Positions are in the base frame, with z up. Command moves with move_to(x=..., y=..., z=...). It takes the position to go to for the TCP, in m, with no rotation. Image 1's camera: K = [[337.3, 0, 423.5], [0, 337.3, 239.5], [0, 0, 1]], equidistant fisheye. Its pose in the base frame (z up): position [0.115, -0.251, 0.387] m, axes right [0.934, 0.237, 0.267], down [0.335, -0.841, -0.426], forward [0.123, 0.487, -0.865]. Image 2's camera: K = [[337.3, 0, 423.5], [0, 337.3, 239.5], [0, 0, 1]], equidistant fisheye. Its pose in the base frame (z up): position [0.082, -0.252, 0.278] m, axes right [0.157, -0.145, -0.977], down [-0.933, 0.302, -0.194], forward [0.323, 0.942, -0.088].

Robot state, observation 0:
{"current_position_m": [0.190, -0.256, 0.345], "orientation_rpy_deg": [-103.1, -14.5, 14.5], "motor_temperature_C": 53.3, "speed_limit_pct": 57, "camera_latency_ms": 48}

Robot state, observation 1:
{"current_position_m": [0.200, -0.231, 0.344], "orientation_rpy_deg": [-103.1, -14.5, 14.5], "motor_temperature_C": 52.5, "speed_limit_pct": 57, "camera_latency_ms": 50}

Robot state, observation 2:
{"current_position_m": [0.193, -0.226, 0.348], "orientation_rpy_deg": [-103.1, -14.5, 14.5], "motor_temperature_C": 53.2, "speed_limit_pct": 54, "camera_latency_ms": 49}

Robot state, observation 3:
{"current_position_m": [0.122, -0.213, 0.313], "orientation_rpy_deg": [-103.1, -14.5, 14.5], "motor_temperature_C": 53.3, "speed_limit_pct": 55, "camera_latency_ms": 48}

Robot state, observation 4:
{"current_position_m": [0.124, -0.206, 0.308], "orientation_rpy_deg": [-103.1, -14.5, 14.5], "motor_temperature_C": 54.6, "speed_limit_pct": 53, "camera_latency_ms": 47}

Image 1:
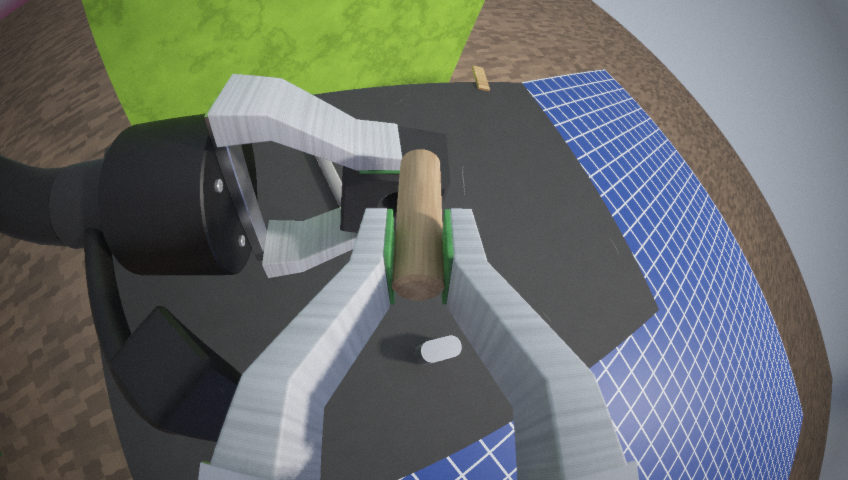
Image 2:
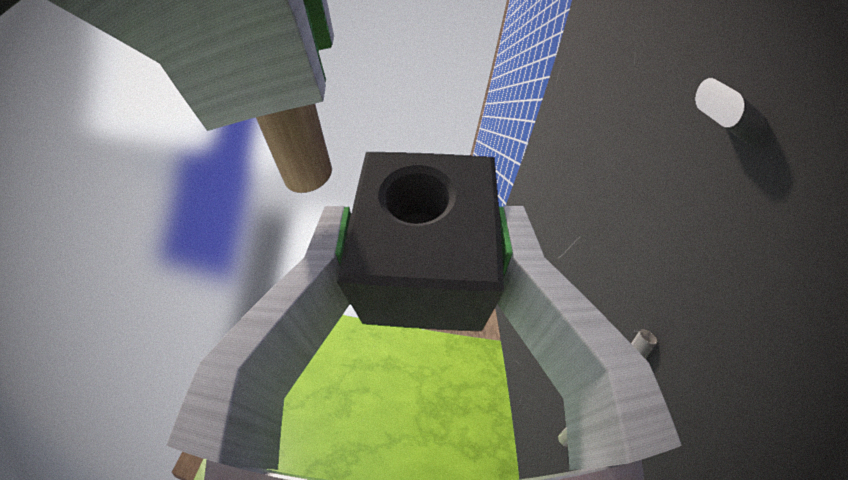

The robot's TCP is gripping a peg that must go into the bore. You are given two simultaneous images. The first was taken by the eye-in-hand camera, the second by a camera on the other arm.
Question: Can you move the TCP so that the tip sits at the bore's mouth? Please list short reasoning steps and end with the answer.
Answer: Now at [0.124, -0.206, 0.308]
Move by [0.000, -0.002, -0.028]
x: 0.124 + 0.000 = 0.124
y: -0.206 - 0.002 = -0.208
z: 0.308 - 0.028 = 0.280
So: move_to(x=0.124, y=-0.208, z=0.280)
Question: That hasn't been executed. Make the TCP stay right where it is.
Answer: move_to(x=0.124, y=-0.206, z=0.308)
